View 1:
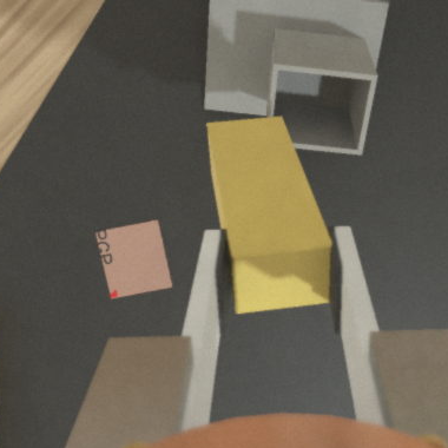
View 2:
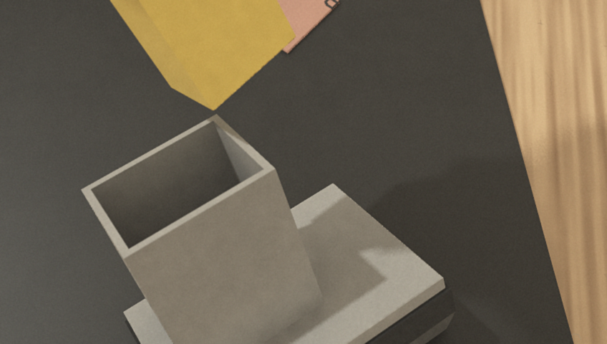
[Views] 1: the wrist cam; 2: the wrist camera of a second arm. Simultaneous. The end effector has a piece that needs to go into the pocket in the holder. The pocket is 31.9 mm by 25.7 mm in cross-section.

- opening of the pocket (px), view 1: x=319, y=111
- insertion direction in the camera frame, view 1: [0.01, -0.58, 0.81]
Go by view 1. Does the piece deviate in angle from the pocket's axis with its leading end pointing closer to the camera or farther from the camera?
closer
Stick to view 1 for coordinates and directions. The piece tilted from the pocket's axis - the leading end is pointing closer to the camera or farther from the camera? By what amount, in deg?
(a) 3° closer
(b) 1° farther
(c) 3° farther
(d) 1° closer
a
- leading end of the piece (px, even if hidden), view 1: x=245, y=144
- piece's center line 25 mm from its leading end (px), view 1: x=255, y=180
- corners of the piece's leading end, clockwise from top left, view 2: x=175, y=88, x=250, y=23, x=293, y=39, x=214, y=109
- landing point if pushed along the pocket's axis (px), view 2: x=249, y=108
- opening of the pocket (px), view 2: x=174, y=179
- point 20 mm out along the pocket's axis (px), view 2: x=138, y=105
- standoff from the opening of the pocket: 12.4 mm
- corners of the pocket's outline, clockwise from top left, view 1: x=278, y=69, x=371, y=80, x=357, y=150, x=270, y=140
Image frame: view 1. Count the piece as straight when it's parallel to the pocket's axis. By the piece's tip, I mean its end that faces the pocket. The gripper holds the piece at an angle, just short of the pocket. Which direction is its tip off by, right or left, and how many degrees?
Left, 10 degrees
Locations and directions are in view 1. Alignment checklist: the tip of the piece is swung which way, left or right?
left
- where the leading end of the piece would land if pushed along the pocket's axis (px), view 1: x=247, y=130
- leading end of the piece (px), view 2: x=233, y=64
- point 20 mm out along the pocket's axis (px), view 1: x=322, y=134
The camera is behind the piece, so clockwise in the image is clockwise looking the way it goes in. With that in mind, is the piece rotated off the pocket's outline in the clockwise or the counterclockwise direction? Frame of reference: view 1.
It's rotated off in the counterclockwise direction.
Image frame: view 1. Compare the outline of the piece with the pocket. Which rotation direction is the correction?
Clockwise
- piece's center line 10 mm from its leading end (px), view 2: x=212, y=29
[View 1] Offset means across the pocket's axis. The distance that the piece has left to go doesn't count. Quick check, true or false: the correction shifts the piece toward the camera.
True
